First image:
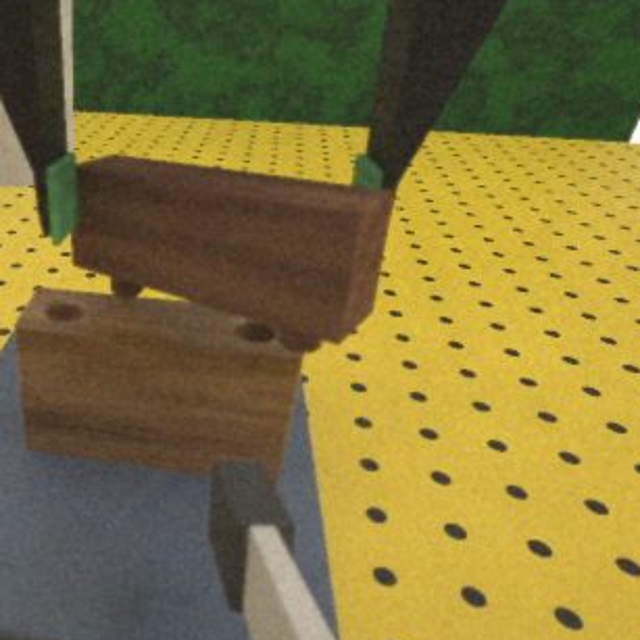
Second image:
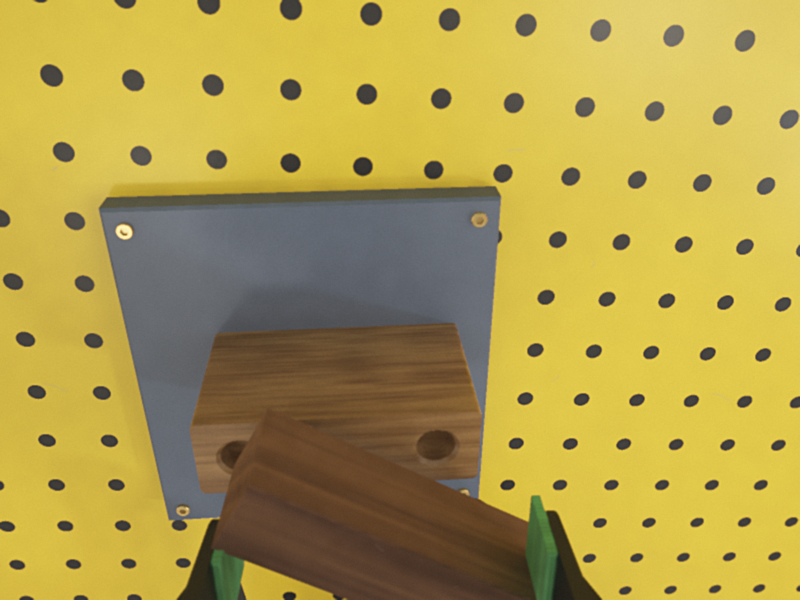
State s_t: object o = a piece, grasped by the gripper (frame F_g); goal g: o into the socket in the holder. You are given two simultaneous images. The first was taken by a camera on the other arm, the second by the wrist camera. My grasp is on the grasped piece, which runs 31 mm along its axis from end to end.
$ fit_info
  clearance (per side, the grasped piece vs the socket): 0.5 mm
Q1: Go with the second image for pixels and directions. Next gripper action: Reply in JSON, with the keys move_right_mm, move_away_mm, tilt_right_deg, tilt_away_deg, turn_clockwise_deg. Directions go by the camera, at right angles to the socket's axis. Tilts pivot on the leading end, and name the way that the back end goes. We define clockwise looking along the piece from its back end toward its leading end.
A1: {"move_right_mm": -10.7, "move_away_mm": -3.3, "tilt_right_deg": 3, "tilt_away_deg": 4, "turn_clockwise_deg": -30}
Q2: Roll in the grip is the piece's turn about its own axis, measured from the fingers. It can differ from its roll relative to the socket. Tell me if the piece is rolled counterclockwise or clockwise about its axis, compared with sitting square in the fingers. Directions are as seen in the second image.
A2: clockwise
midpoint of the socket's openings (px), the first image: (157, 319)
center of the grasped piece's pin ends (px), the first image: (204, 315)
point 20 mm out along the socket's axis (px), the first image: (161, 241)
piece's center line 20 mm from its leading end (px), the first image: (208, 229)
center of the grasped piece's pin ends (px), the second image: (387, 473)
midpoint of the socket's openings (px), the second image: (339, 453)
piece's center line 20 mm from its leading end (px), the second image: (389, 538)
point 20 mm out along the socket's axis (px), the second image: (340, 519)
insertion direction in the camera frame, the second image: [-0.08, -0.49, 0.87]
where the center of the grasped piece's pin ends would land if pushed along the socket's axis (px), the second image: (386, 461)
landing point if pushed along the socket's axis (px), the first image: (202, 331)
